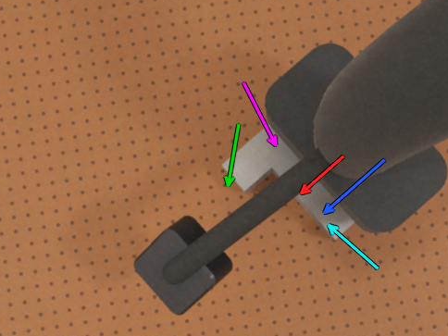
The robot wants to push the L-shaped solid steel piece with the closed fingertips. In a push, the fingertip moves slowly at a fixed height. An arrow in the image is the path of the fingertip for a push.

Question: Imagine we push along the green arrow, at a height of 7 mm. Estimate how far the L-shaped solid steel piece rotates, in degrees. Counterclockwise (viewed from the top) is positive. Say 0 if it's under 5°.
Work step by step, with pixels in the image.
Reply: The push goes from (238, 125) to (228, 185).
In the image, it goes mostly down.
The center of mass is at (292, 178).
The push's line passes left of the center of mass.
Pushing down, left of the center of mass, turns it counterclockwise.
Answer: 25
